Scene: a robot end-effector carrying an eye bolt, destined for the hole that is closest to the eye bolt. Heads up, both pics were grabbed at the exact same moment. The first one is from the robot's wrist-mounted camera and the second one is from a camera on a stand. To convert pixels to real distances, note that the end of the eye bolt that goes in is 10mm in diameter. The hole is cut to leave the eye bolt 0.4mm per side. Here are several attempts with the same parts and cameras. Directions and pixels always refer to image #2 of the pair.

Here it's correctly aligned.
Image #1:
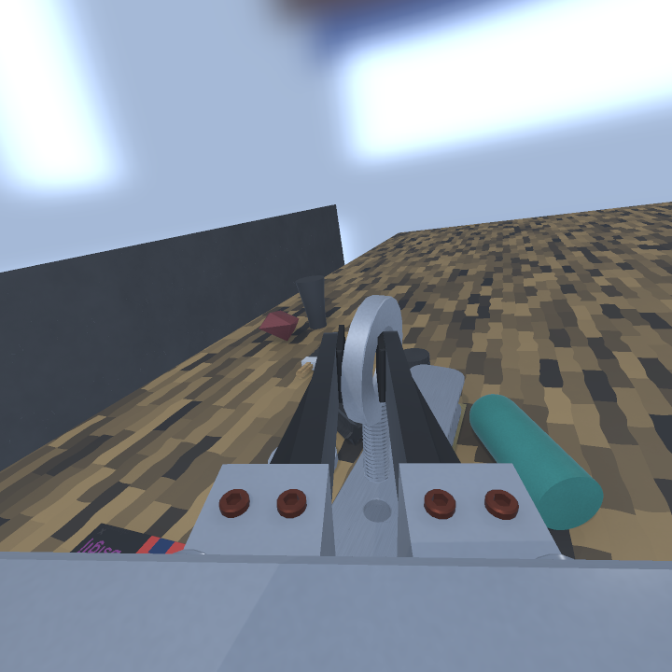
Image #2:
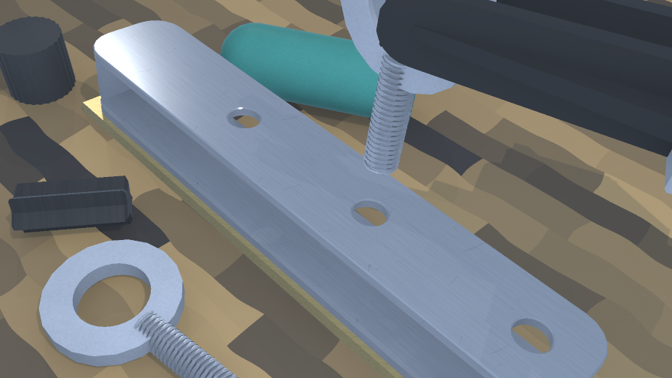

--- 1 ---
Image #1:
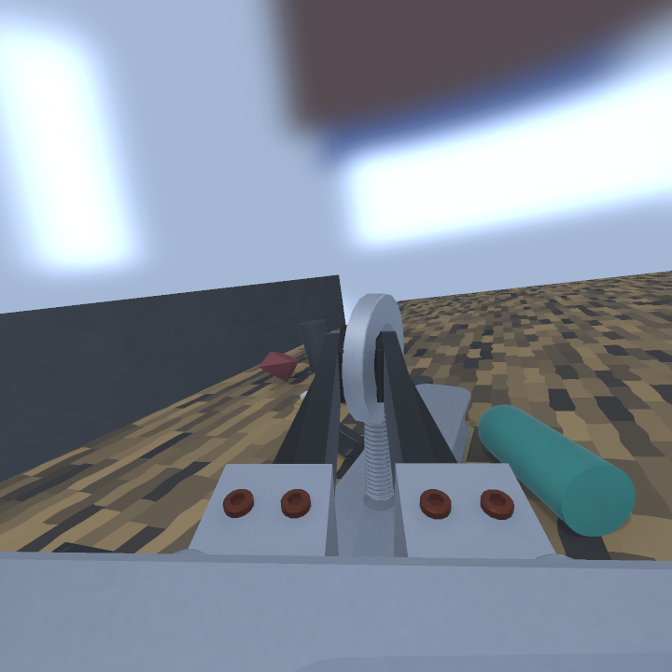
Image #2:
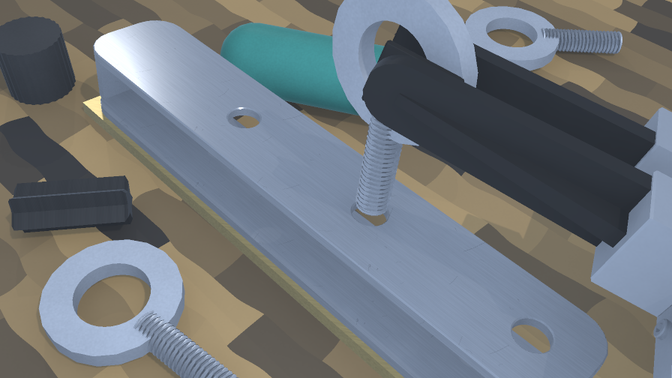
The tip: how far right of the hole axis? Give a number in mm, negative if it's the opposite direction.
0.0
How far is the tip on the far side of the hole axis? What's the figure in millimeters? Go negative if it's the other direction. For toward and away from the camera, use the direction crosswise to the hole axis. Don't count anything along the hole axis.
0.2
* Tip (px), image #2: (371,204)

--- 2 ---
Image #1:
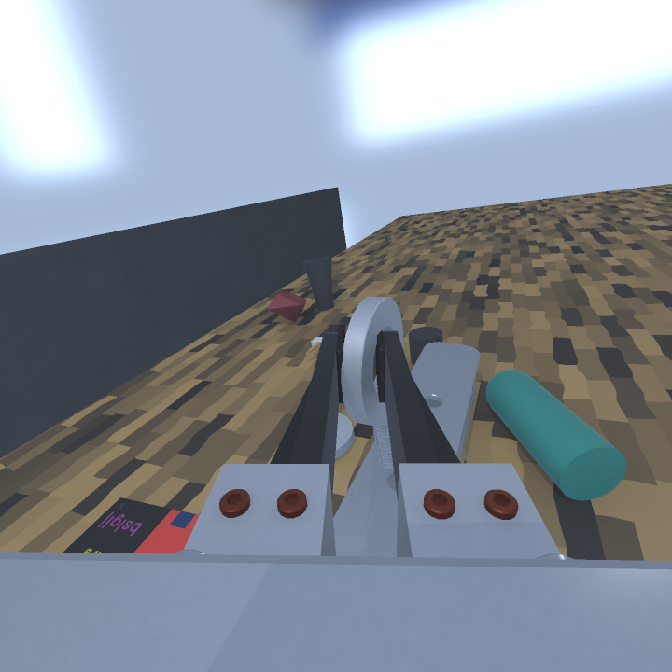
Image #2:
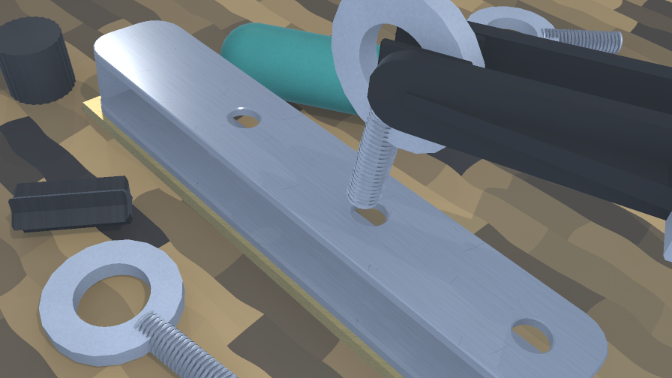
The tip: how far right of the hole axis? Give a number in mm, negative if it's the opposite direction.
-2.9
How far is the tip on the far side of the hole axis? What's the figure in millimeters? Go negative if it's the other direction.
-3.5
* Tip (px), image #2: (363,196)

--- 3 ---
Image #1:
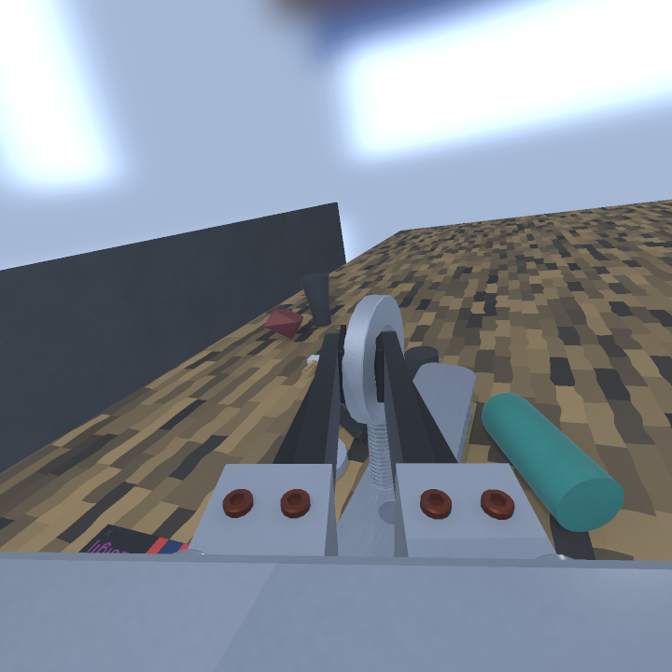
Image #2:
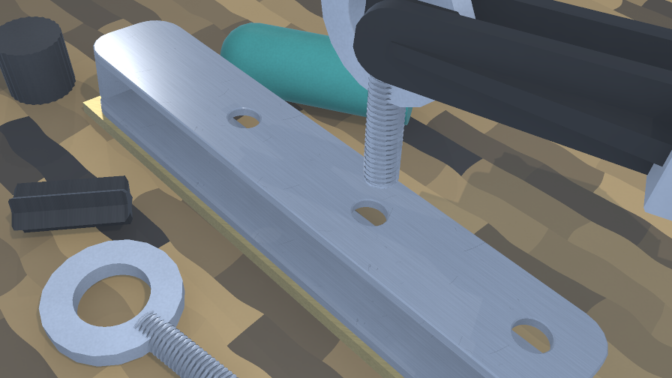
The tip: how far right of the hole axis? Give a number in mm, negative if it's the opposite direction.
0.9
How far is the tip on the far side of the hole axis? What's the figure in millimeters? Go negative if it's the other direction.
-3.8
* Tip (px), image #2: (380,177)
